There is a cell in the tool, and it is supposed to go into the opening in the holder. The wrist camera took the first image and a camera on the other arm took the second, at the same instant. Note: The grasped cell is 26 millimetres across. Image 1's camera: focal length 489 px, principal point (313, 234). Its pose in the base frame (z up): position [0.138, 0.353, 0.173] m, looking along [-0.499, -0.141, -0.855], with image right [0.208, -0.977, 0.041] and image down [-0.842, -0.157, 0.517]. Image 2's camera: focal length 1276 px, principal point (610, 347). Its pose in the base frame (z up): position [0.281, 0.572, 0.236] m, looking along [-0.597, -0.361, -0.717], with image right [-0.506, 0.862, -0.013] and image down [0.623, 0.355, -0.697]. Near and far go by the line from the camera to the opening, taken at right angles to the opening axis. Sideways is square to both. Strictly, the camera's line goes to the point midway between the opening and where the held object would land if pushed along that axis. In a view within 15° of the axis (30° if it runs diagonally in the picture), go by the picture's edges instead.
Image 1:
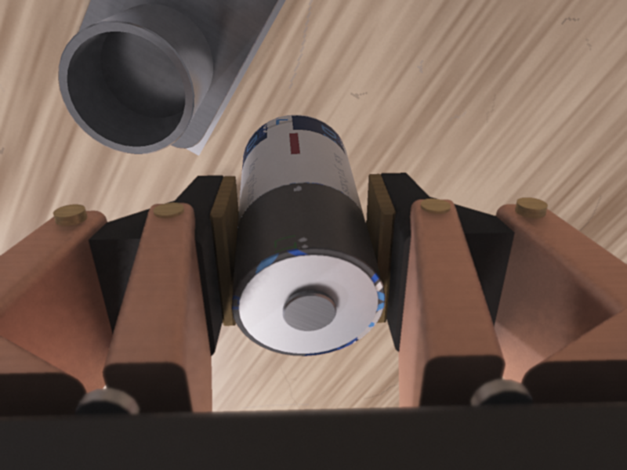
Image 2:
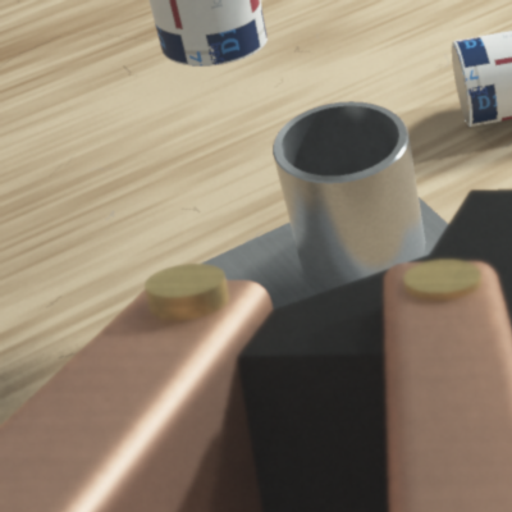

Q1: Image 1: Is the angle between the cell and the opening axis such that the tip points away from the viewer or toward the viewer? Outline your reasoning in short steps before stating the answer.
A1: Tip at (295, 162)
50 mm back along its center line: (309, 308)
If it were straight, that would be at (297, 283)
The difference has a component of 21.2 px away from the viewer
At about 5.1 px/mm, that's 21.2 / 5.1 = 4.2 mm
Its back end leans asin(4.2 / 50) = 5° that way, so its tip points toward the viewer
So: toward
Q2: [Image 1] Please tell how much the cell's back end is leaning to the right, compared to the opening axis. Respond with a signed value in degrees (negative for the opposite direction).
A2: 5
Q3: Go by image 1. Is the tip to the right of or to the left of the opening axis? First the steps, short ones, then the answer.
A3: Tip at (295, 162), opening at (127, 92)
Gap along the axis ≈ 9.7 mm
Pushed straight in, it lands at (294, 148)
Its miss has a component of 176.4 px to the right
Scale that way ≈ 4.04 px/mm
Offset = 176.4 / 4.04 = 43.7 mm
So: right
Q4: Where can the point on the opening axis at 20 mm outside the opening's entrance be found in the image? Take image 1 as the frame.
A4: (100, 117)
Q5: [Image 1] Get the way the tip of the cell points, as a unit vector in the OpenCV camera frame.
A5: [-0.08, -0.61, 0.79]
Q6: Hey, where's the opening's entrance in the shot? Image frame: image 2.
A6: (340, 139)
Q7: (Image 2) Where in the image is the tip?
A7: (215, 44)
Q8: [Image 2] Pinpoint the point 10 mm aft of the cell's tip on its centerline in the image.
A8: (206, 6)
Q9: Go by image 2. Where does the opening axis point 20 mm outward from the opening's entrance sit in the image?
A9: (326, 69)
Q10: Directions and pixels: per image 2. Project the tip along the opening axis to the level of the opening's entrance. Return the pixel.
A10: (223, 76)
